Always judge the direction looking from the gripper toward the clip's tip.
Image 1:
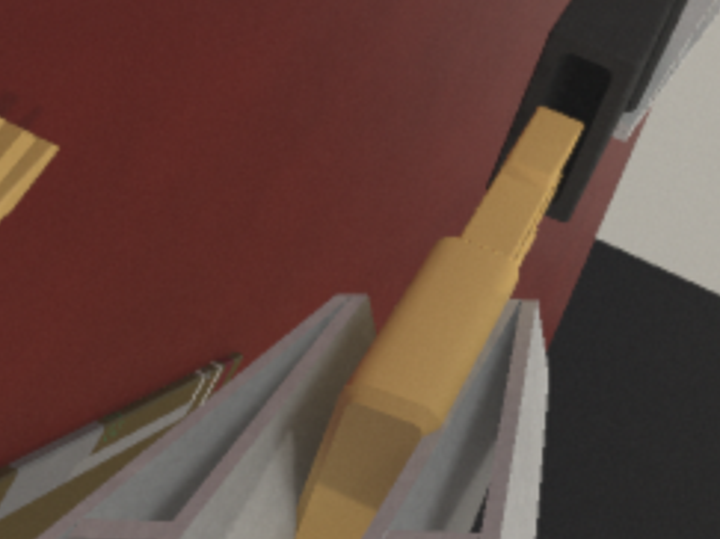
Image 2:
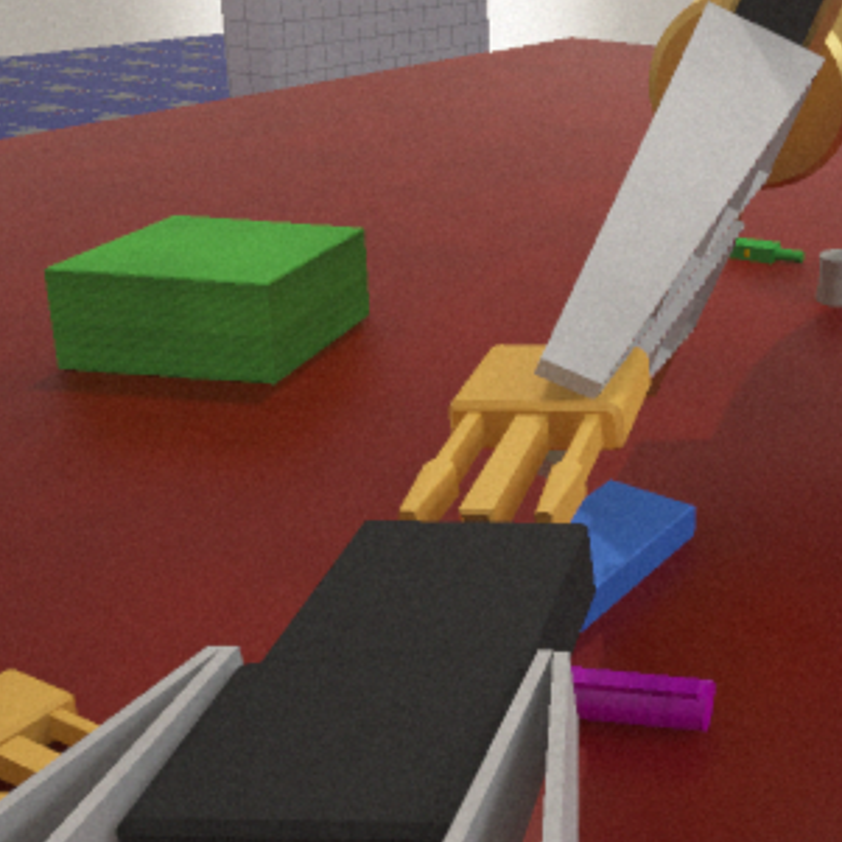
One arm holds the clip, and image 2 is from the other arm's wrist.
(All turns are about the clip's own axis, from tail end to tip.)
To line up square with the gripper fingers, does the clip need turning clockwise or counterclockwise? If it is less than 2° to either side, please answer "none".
counterclockwise
